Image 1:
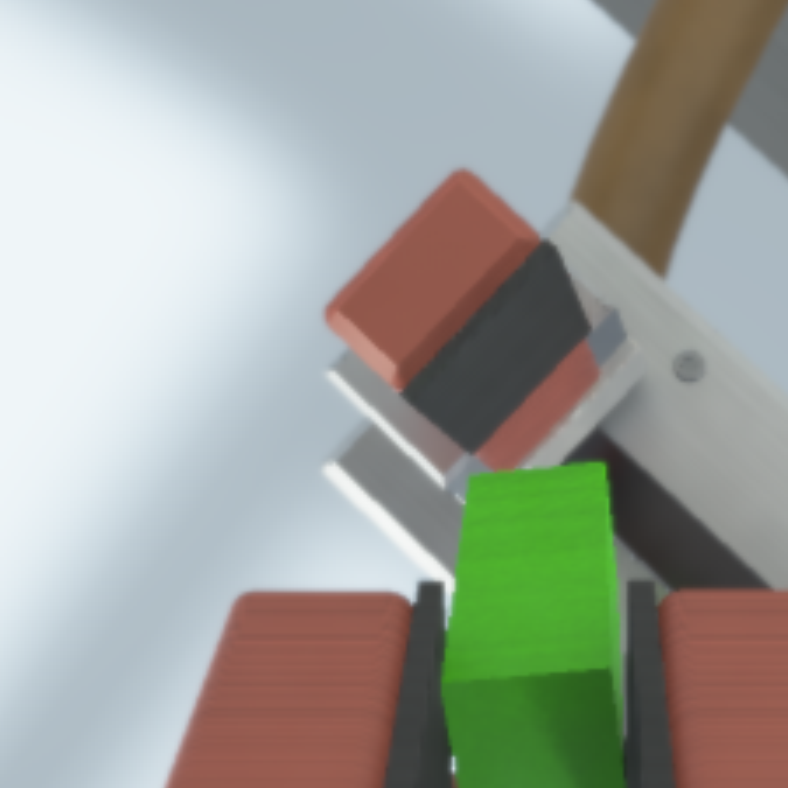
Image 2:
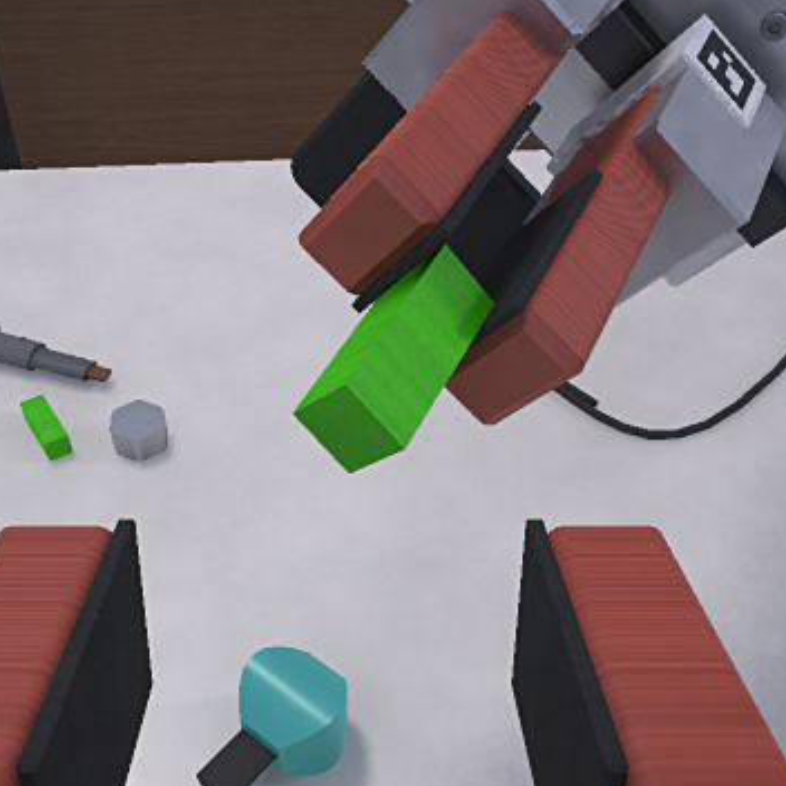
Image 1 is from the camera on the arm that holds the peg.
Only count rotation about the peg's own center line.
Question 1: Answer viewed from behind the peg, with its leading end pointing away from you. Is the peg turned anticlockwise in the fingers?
Yes

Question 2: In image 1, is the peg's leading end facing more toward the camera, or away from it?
Away

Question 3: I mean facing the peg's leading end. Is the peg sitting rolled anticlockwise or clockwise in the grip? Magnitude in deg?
6° clockwise

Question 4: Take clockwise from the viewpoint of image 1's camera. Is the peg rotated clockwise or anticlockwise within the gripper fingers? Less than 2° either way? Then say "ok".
Anticlockwise

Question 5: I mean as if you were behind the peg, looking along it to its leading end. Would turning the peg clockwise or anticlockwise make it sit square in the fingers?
Clockwise
